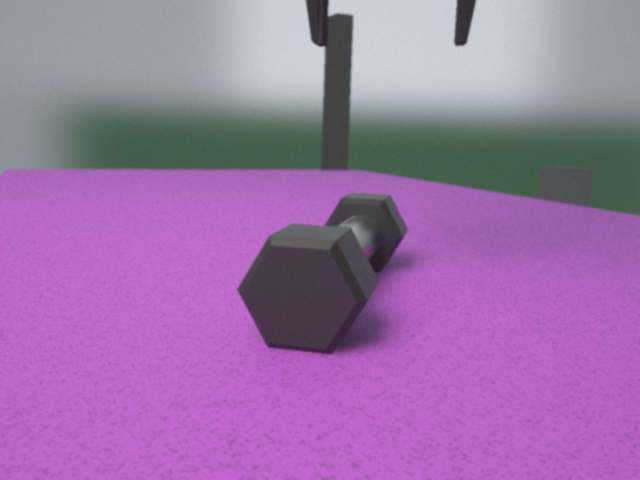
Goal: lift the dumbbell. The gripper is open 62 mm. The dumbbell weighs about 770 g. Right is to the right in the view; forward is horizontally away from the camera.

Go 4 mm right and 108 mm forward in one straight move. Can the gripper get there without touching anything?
Yes.
